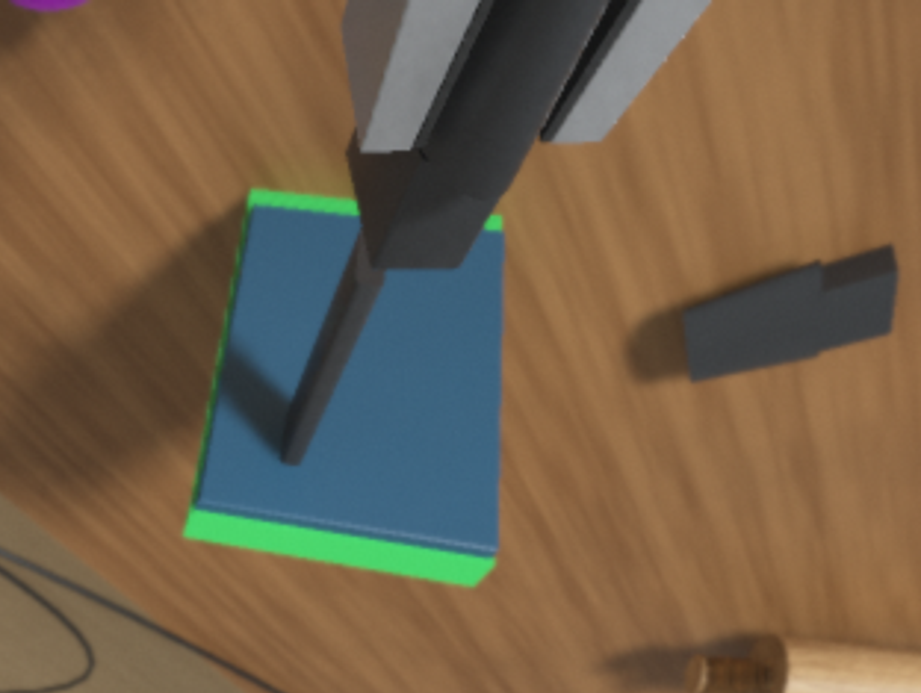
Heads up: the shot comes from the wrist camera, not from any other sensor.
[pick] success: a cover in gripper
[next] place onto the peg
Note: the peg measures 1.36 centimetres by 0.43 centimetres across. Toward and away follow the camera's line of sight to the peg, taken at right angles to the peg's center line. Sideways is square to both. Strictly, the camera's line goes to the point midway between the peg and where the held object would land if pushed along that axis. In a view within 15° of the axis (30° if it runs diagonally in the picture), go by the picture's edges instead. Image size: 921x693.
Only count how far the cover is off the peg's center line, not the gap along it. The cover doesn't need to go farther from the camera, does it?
Yes, it does.
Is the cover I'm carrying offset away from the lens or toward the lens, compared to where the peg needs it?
It's offset toward the lens.
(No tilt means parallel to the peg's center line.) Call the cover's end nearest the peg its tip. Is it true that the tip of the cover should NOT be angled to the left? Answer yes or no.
yes
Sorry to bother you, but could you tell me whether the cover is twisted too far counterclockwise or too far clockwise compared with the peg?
Counterclockwise
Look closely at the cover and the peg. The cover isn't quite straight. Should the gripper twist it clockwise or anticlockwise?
clockwise
